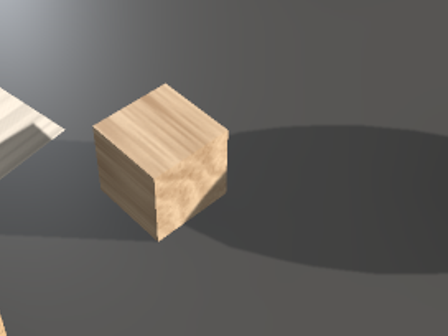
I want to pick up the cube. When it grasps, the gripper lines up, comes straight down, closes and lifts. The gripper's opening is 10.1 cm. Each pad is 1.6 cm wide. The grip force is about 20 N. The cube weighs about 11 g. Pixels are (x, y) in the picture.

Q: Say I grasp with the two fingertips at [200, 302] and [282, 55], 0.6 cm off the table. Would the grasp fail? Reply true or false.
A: true
